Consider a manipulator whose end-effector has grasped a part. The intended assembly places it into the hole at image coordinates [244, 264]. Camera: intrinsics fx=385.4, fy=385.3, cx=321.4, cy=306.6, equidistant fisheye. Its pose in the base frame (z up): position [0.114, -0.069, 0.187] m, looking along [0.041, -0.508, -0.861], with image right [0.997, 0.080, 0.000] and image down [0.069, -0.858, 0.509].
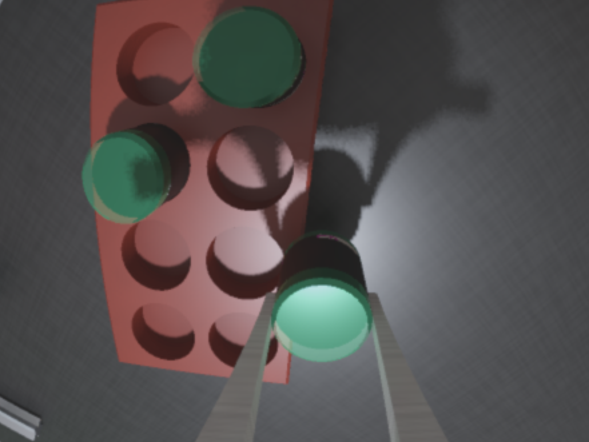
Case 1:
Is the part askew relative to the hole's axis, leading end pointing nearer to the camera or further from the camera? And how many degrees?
Nearer, 2°

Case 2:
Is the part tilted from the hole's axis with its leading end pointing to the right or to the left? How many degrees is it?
0°

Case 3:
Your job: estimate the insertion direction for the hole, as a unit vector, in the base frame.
[0.00, 0.00, -1.00]

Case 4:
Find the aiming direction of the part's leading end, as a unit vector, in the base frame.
[0.00, 0.03, -1.00]

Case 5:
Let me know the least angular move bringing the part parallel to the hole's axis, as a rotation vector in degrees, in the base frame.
[-2, 0, 0]

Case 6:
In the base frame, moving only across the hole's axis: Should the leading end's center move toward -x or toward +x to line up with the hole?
-x

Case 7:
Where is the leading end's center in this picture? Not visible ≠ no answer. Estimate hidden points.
(322, 265)

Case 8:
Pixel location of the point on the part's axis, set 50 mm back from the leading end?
(321, 326)

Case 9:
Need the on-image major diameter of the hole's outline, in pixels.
80 px

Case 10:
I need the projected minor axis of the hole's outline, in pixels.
72 px

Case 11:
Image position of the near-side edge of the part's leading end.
(330, 233)

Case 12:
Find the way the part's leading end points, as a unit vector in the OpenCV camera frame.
[0.00, -0.53, 0.85]

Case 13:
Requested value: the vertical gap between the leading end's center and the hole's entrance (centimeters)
0.06 cm

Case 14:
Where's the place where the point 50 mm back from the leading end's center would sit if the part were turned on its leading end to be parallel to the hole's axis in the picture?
(322, 322)

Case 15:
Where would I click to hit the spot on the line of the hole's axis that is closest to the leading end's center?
(244, 265)

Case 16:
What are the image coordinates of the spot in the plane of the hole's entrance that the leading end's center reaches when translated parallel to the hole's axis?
(322, 265)

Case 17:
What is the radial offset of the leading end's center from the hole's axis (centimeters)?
3.75 cm
